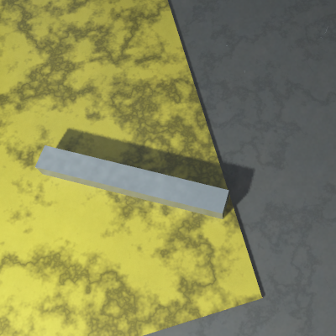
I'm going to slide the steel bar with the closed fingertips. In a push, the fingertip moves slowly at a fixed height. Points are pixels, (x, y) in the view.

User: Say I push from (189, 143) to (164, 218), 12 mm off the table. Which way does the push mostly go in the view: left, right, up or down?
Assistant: down

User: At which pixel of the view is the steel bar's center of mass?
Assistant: (133, 182)

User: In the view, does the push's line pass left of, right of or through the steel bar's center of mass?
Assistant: Right of it

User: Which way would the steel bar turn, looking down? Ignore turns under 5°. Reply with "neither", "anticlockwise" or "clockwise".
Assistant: clockwise
